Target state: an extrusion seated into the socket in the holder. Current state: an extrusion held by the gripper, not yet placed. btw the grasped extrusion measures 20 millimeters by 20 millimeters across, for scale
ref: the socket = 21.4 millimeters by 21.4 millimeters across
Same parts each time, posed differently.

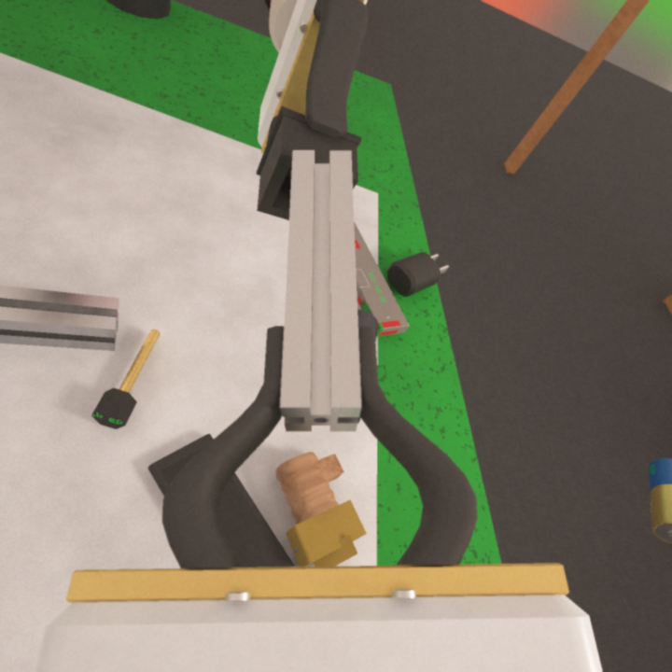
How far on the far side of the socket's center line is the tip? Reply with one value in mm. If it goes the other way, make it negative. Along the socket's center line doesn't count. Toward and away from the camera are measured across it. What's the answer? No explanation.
-16.4
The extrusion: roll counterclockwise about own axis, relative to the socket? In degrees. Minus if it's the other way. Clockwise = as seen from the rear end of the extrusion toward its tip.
23
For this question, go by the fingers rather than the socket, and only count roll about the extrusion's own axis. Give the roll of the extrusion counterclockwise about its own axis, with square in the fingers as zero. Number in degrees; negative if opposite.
0

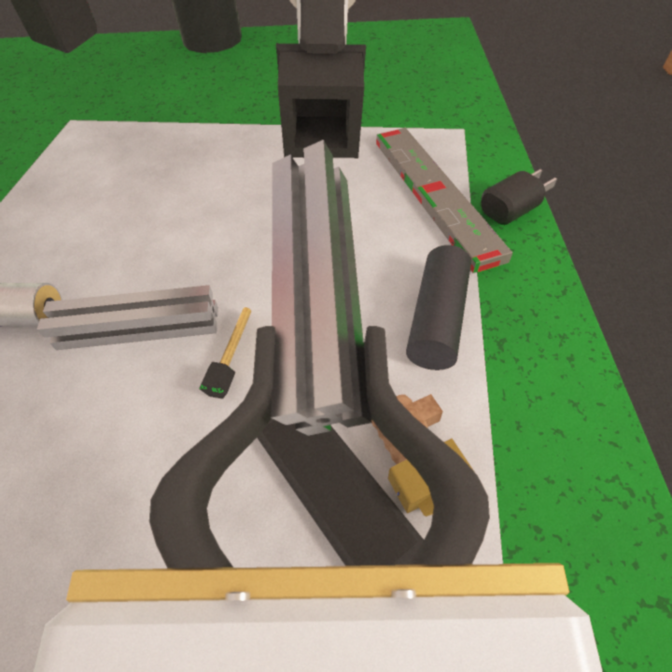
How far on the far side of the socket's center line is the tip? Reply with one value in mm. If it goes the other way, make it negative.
-0.1
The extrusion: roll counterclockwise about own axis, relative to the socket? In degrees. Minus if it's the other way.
27
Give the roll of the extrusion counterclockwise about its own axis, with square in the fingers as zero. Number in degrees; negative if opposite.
27

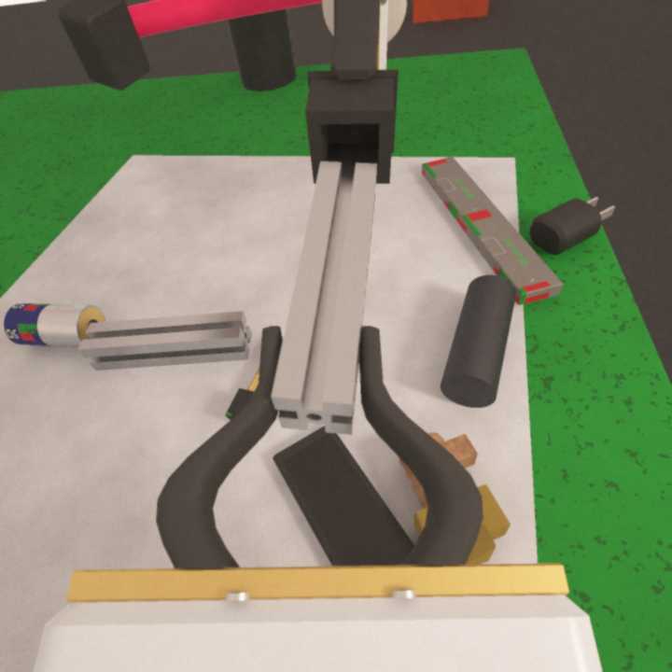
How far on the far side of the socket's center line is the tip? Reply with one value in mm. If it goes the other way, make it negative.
4.7
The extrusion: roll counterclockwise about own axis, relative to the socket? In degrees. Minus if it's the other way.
-2
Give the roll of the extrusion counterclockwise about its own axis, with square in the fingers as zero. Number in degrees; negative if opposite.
3

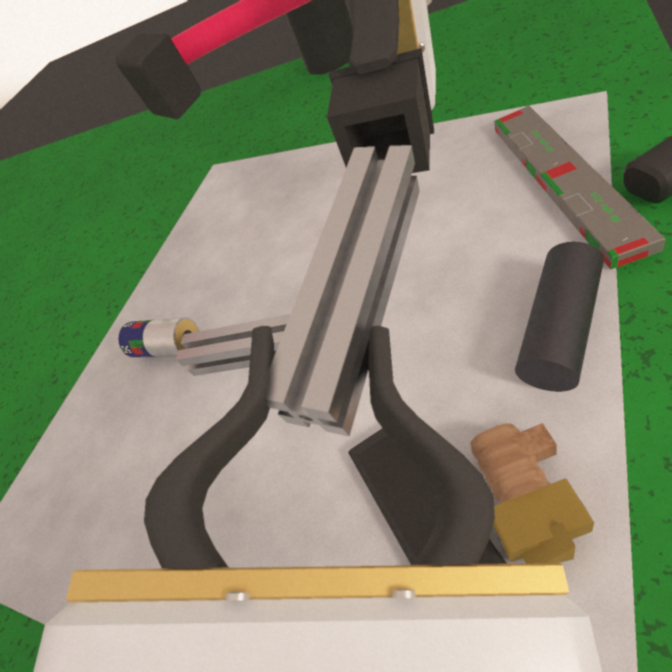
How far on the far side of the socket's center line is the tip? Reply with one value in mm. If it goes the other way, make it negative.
-0.9
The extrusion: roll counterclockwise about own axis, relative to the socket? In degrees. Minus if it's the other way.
-1
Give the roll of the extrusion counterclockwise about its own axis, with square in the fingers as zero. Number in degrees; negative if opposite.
19

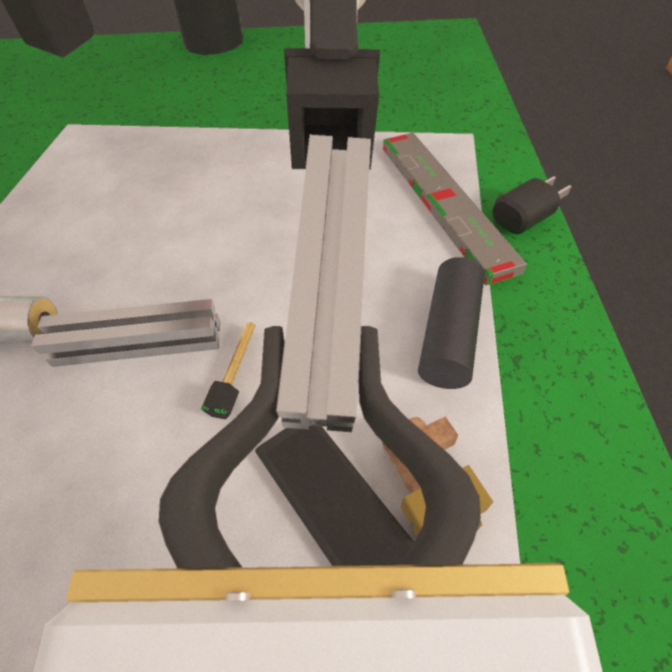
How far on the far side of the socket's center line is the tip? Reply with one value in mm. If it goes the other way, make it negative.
-0.3
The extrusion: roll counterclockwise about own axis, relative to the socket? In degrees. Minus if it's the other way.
0
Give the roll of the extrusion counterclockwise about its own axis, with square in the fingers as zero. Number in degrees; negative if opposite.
0

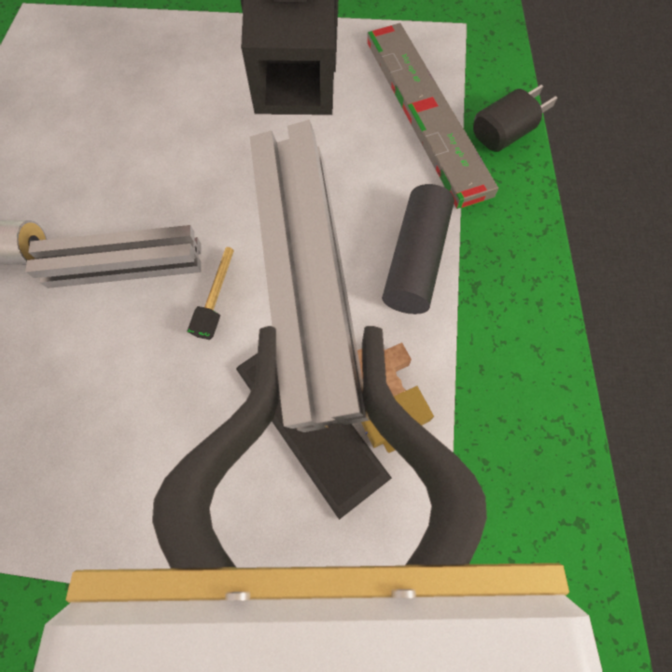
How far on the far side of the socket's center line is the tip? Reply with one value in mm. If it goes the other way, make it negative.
-6.1
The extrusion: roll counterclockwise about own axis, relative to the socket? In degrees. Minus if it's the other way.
13
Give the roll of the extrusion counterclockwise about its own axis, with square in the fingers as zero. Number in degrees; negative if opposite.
13

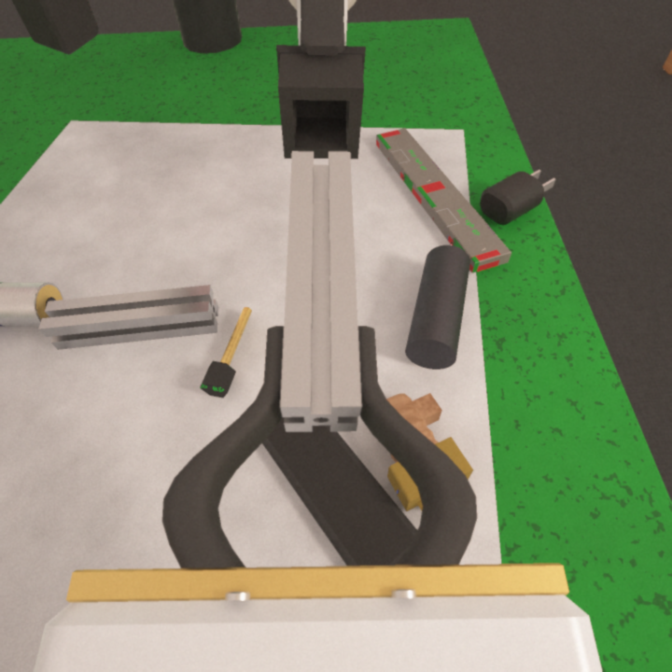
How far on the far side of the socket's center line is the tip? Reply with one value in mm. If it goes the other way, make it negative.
0.0
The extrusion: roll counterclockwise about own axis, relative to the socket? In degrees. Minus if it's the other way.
0
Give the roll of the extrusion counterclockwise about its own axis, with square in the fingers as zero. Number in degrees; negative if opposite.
0
